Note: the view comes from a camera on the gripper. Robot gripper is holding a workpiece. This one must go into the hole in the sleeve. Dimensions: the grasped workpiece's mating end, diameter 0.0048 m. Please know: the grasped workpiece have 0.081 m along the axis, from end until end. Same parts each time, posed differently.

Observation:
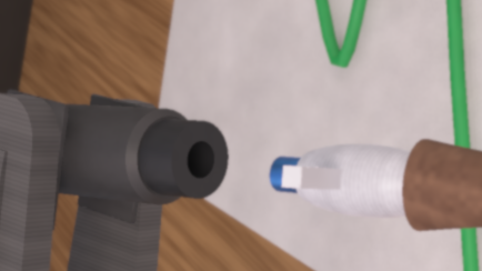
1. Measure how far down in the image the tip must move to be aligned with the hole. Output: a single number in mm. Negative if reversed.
-1.0
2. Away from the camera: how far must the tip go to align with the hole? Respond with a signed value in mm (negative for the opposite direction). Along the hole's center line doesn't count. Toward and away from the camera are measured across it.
3.2
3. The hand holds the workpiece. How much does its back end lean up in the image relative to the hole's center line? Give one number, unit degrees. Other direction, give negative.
0.4
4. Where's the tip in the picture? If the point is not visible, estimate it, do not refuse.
[279, 173]
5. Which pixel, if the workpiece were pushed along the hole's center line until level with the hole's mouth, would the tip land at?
[184, 165]

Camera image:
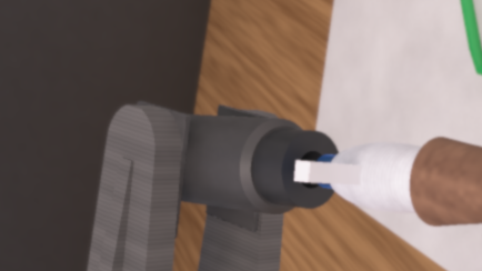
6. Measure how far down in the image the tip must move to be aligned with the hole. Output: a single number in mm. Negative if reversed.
0.0
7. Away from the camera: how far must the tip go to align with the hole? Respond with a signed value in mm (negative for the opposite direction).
0.0
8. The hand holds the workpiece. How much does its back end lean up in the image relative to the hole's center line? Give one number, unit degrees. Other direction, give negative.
0.0
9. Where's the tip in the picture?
[325, 170]
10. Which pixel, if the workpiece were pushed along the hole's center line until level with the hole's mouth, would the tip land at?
[312, 169]

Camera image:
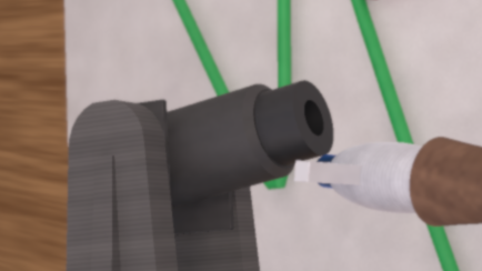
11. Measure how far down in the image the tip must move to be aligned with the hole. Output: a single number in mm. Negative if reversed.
-7.9
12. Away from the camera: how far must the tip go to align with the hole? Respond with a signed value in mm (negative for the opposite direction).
3.5
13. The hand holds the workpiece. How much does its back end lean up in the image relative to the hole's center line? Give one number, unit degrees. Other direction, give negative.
-13.4
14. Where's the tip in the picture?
[325, 170]
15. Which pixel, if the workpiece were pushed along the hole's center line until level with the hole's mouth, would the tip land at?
[318, 172]
